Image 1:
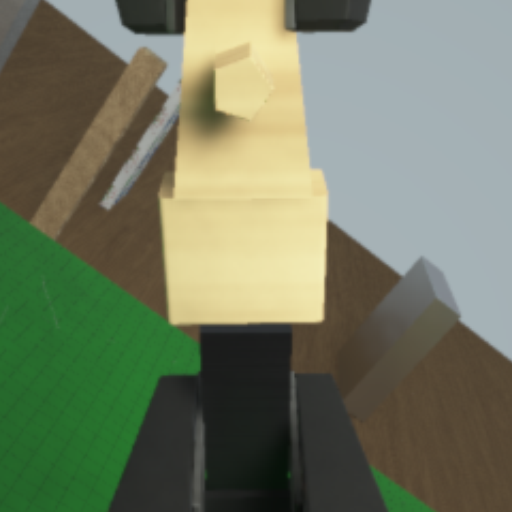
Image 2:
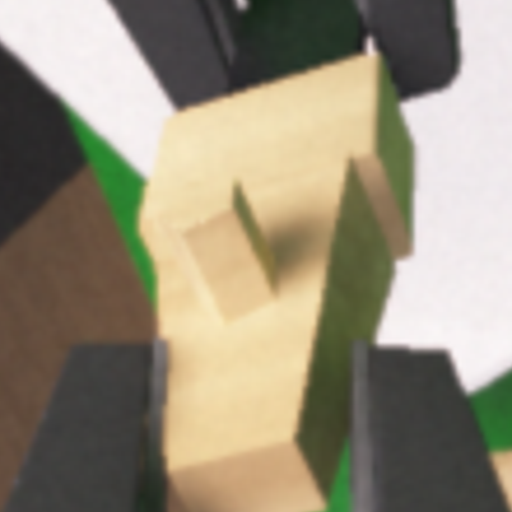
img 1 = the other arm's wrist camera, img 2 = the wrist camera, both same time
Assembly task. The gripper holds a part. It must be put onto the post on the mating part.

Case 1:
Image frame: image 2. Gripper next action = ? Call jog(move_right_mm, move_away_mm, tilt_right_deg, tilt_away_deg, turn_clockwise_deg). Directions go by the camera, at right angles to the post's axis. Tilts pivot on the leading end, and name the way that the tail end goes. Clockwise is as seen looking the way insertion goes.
jog(0.0, 0.0, 0, 0, 0)

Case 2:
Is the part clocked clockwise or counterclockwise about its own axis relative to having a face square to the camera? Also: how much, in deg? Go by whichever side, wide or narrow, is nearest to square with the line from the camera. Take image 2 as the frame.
27° counterclockwise

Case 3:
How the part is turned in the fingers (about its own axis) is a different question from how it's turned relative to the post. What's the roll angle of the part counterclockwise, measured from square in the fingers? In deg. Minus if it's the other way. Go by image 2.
22

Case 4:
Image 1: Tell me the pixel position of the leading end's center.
(245, 307)

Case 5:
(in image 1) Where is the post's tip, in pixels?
(245, 328)

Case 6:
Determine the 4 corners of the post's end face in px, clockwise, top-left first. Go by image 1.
(199, 324), (291, 323), (292, 332), (199, 333)

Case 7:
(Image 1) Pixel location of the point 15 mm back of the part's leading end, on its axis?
(242, 163)

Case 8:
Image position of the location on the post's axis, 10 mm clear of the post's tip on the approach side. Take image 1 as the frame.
(244, 238)

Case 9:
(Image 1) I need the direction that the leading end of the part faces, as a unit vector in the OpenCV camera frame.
[0.01, 0.85, 0.53]

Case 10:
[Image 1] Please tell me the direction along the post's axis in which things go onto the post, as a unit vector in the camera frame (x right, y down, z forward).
[0.00, 0.84, 0.54]

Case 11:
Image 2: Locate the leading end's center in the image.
(289, 132)

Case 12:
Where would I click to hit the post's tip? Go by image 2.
(291, 114)

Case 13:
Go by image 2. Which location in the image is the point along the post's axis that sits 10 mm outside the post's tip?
(281, 191)

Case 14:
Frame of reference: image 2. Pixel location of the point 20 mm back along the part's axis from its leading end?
(269, 304)

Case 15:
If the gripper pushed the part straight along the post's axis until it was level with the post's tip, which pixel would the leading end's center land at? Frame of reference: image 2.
(291, 114)

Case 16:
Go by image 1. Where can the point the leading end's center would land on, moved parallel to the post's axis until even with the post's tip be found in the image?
(245, 328)
